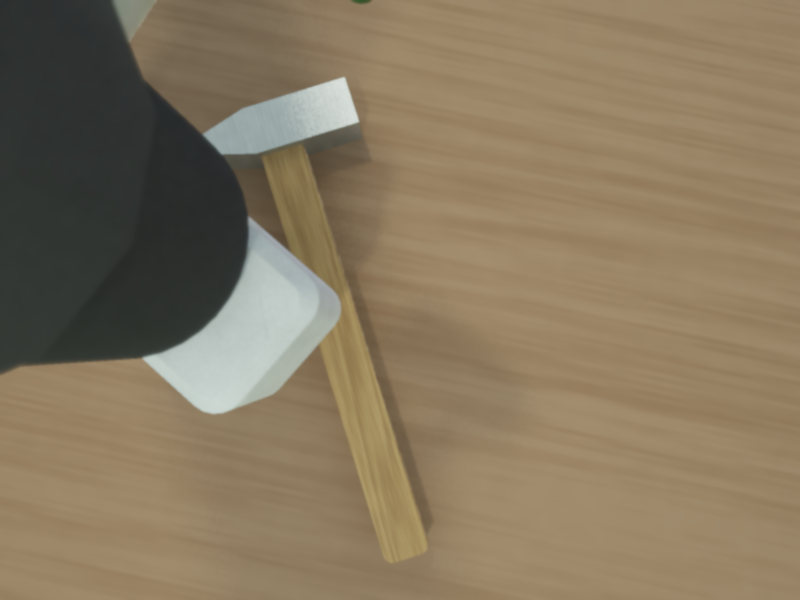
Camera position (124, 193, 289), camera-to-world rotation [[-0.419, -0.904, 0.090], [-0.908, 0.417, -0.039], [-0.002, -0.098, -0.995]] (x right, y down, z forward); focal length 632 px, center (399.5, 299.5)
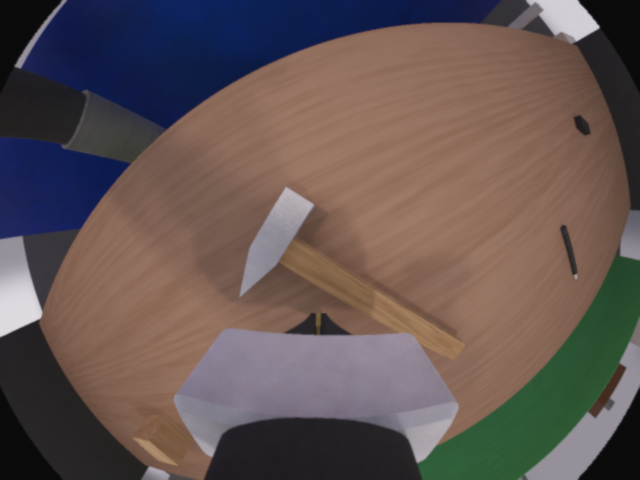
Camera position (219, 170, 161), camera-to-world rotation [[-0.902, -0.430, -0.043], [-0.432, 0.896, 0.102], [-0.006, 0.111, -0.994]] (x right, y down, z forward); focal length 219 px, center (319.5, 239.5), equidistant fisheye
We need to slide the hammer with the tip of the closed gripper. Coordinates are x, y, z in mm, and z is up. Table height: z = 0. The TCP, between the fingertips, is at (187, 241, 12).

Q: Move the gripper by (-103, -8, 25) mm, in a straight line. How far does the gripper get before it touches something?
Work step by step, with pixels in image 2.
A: Path of the gripper's tip: (318, 320) to (439, 366)
Height above the table: 12 mm to 37 mm
Nothing is in the way.
Answer: All the way

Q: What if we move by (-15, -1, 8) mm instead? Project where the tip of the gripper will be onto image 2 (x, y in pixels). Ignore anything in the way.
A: (337, 331)
